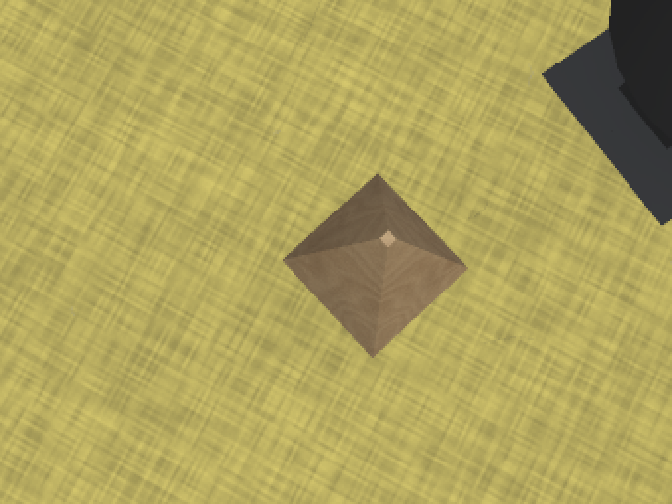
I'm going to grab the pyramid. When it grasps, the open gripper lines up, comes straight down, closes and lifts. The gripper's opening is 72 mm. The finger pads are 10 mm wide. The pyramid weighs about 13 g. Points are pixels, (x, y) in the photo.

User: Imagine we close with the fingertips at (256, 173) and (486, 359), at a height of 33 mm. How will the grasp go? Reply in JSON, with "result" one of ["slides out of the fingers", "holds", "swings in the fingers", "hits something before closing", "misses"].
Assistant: {"result": "holds"}
